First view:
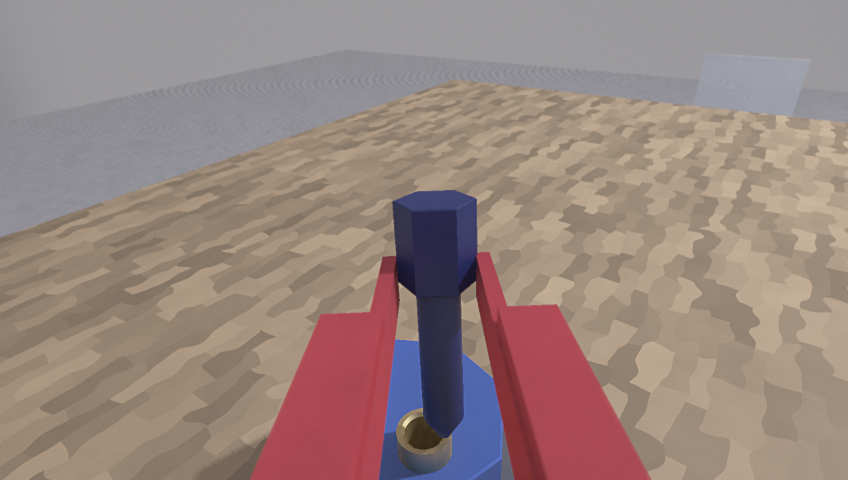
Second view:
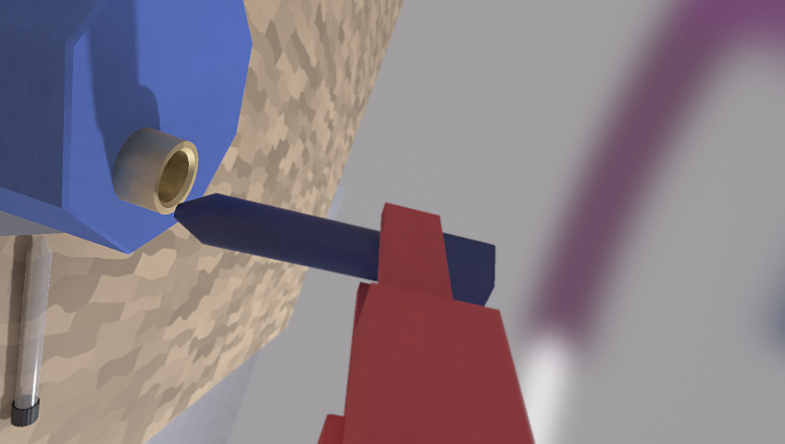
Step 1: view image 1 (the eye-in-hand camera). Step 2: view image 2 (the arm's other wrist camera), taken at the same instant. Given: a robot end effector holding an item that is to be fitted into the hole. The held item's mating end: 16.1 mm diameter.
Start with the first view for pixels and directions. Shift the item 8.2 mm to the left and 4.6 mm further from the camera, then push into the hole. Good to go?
No. Tilt the item's tail end 10° nearer to the camera, pivoting on its tip. Then make that move, and slide it straight in.
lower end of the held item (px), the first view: (444, 434)
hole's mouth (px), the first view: (424, 430)
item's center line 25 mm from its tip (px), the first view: (442, 381)
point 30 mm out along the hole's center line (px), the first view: (421, 377)
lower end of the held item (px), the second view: (177, 211)
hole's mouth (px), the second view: (177, 178)
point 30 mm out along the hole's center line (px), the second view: (272, 211)
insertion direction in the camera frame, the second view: [-0.94, -0.33, -0.01]
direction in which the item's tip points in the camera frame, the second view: [-0.96, -0.23, -0.15]
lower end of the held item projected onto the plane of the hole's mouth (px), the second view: (168, 207)
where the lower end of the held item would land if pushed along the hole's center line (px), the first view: (444, 438)
